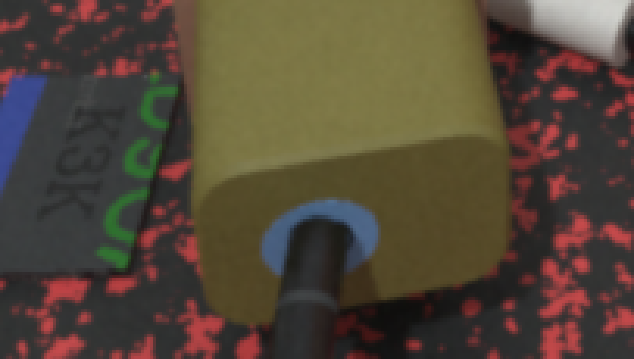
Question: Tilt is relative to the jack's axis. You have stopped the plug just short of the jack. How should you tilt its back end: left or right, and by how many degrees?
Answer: Right, 12°

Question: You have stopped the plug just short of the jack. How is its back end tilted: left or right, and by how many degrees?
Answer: Left, 12°

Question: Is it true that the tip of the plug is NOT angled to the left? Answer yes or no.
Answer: yes

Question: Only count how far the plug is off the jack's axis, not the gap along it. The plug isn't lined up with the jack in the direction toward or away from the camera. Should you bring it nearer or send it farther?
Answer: Farther

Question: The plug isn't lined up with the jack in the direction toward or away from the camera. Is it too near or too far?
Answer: Too near

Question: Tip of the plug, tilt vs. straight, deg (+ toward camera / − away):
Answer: 5°

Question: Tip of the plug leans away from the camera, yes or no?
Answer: No
